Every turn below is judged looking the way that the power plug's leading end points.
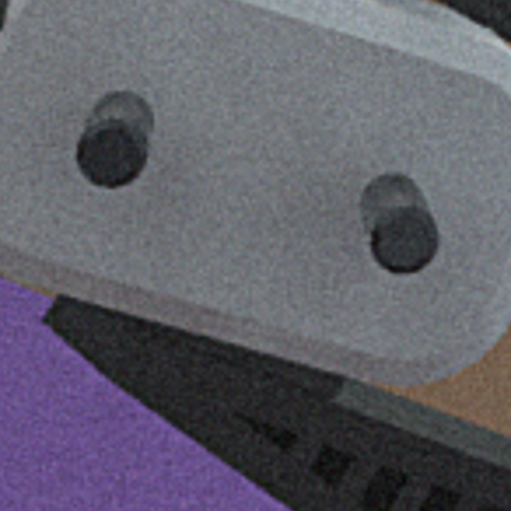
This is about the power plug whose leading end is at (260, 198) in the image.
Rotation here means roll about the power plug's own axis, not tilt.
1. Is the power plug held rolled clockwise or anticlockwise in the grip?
Clockwise
